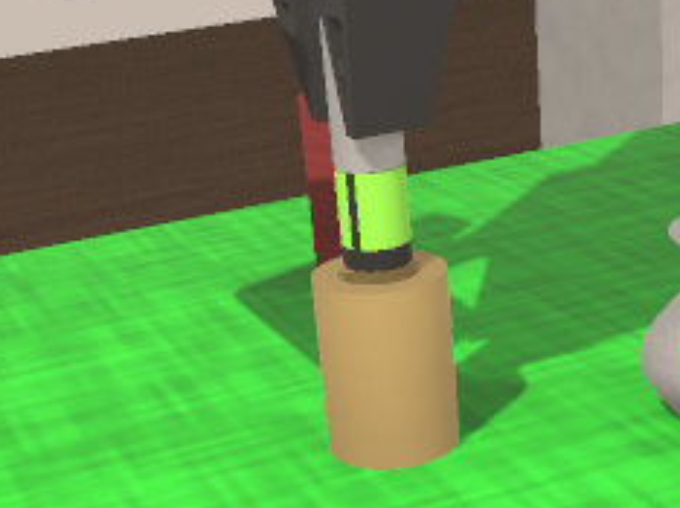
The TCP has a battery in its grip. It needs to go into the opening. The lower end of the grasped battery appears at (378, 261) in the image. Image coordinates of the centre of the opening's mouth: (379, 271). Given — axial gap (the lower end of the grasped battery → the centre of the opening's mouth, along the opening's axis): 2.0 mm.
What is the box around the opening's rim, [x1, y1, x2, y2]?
[343, 259, 415, 283]

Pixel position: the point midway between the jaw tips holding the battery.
(370, 122)

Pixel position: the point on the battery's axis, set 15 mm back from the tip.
(371, 190)

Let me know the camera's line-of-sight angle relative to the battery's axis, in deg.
71.8

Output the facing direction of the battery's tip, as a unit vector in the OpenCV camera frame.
[0.08, 0.90, 0.42]

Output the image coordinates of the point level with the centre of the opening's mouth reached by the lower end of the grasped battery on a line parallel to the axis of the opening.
(379, 270)

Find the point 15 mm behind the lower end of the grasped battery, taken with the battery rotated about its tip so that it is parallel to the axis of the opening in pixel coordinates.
(371, 190)

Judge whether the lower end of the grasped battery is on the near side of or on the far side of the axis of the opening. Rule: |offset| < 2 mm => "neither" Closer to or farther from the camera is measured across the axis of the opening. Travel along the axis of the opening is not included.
neither

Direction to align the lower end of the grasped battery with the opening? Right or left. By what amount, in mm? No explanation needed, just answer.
0 mm
